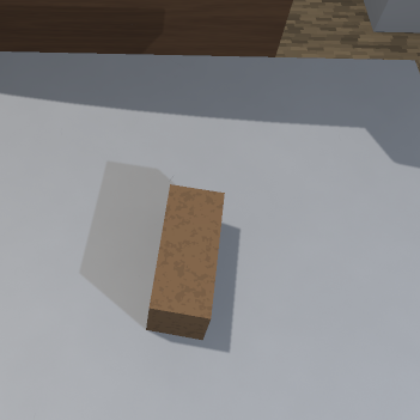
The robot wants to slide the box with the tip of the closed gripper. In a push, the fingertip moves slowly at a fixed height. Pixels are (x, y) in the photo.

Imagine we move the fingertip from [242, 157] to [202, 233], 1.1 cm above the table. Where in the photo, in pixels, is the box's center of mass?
[186, 260]

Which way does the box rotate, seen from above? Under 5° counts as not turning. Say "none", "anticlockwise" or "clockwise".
none
